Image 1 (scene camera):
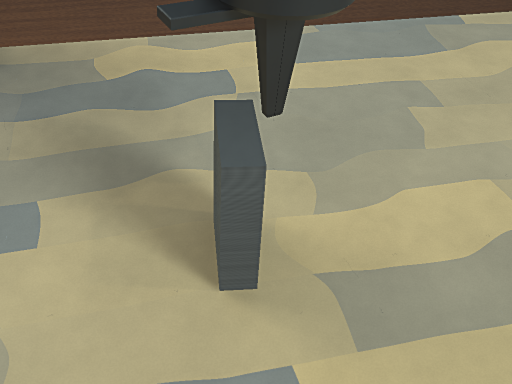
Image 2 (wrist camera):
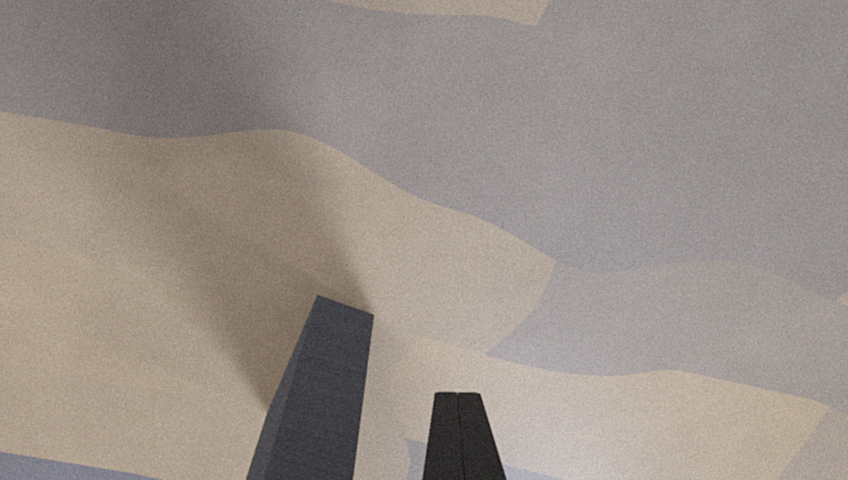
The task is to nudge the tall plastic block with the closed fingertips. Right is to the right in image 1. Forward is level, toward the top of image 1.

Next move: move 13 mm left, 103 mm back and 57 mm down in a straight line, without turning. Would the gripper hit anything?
Yes.
